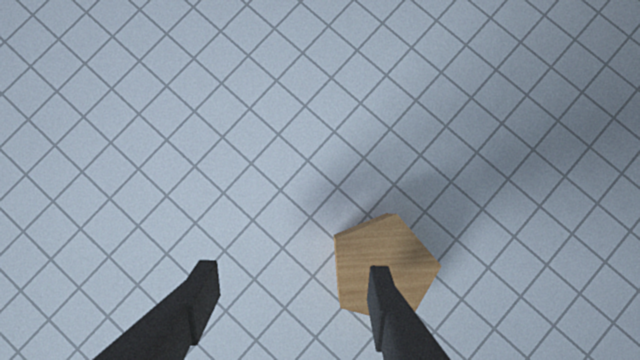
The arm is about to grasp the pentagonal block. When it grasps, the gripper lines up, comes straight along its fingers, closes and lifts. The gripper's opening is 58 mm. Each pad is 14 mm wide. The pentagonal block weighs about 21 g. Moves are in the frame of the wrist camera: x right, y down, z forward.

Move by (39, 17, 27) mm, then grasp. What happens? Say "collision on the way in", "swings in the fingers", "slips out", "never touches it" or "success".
success

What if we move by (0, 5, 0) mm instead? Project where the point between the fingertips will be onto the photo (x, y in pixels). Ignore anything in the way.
(293, 293)

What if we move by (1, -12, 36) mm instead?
(302, 233)

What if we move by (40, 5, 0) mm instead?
(396, 294)

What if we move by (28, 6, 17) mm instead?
(358, 280)
